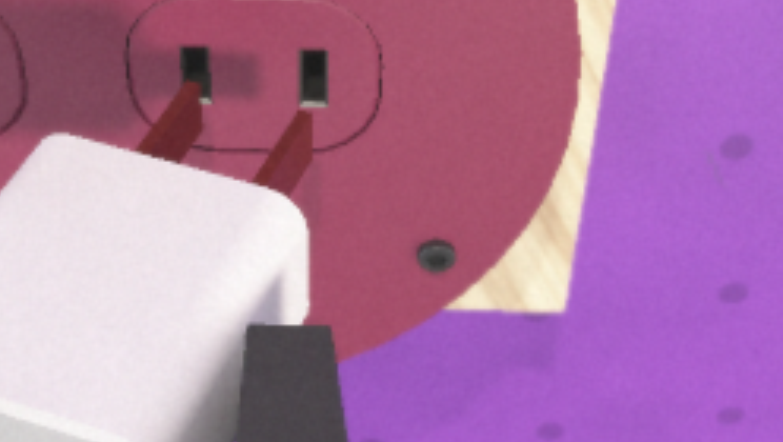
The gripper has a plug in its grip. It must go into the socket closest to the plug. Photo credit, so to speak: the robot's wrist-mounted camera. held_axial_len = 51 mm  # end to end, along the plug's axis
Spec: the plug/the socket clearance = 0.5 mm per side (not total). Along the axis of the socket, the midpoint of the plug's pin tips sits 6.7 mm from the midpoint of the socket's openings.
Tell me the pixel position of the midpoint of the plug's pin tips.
(251, 117)

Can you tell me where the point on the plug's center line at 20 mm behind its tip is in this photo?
(169, 239)

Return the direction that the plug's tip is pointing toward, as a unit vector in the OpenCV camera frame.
[0.33, -0.67, 0.66]

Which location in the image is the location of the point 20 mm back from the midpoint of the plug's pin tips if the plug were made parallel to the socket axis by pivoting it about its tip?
(239, 252)

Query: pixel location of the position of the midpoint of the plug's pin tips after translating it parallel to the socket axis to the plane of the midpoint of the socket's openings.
(255, 77)

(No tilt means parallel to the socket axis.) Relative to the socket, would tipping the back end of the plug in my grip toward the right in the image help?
Yes

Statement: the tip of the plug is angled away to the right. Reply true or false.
true

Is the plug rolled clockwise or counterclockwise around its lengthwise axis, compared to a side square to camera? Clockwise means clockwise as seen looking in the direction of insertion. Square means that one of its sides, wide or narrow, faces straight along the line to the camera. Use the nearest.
Counterclockwise
